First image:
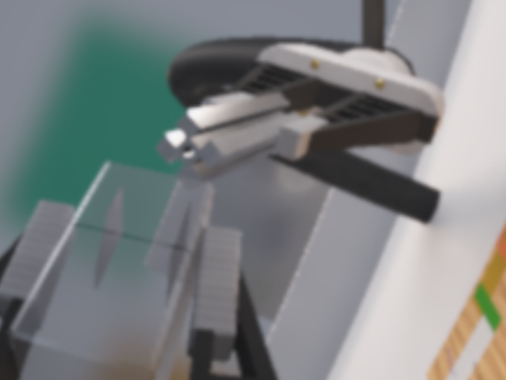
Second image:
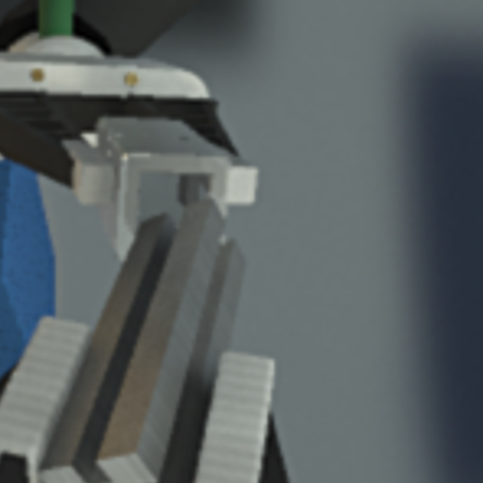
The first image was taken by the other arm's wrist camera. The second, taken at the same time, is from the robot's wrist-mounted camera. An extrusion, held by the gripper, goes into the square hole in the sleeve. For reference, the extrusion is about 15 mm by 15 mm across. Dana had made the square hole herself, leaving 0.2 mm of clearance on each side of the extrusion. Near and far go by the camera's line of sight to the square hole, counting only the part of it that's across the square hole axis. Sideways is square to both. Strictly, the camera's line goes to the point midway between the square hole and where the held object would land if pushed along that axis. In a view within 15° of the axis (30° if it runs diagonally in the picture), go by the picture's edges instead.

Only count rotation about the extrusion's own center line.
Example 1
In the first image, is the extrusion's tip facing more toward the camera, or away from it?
toward
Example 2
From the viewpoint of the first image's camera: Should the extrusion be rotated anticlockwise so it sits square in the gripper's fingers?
yes
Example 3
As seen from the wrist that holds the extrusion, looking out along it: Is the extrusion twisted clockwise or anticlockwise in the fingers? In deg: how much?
31.4° anticlockwise
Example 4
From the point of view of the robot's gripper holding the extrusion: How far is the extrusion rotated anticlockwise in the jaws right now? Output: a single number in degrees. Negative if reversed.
31.4
